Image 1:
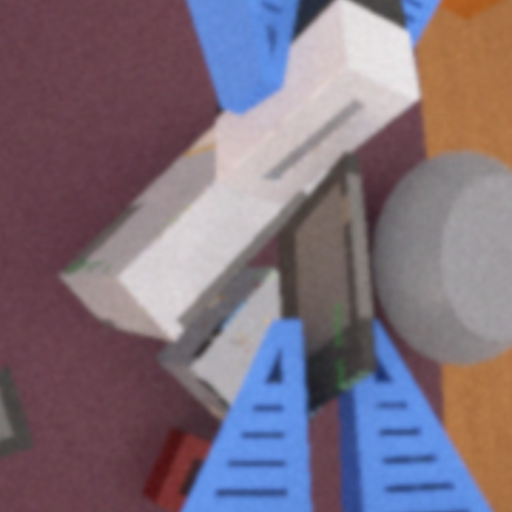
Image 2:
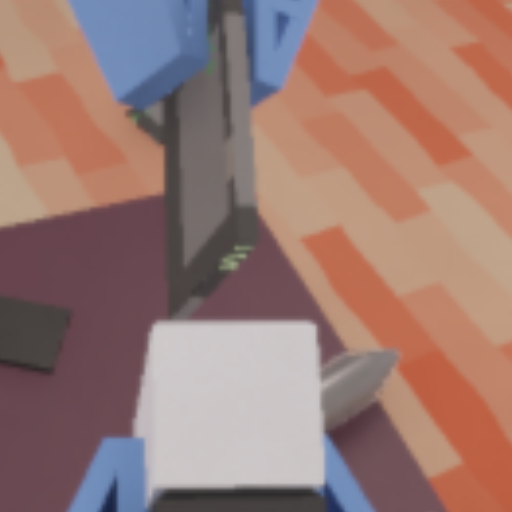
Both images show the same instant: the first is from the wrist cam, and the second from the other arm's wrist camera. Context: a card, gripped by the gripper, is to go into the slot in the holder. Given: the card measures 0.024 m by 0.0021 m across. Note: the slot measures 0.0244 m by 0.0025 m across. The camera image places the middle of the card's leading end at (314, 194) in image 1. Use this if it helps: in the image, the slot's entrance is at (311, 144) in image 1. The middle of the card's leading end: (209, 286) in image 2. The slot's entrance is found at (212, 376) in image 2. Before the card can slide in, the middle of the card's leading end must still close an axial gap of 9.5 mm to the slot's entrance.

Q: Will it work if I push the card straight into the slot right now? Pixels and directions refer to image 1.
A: No. Roll the card 11.7° clockwise, as seen from its back end. Then slide it straight in.

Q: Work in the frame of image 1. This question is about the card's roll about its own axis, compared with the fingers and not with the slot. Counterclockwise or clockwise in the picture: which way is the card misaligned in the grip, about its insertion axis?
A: clockwise

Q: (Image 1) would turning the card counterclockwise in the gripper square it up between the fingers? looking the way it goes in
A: yes
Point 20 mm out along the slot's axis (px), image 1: (318, 257)
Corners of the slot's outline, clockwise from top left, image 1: (262, 178), (354, 100), (367, 106), (274, 182)
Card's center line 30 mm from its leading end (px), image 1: (325, 385)
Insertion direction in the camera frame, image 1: [-0.01, -0.85, 0.53]
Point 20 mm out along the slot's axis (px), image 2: (205, 191)
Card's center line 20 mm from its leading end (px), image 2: (202, 112)
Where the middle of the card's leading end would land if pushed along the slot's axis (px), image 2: (212, 376)
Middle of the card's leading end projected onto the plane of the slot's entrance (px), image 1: (311, 143)

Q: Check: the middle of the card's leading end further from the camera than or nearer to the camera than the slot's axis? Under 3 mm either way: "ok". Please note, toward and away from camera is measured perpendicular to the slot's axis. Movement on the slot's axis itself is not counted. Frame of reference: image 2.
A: ok
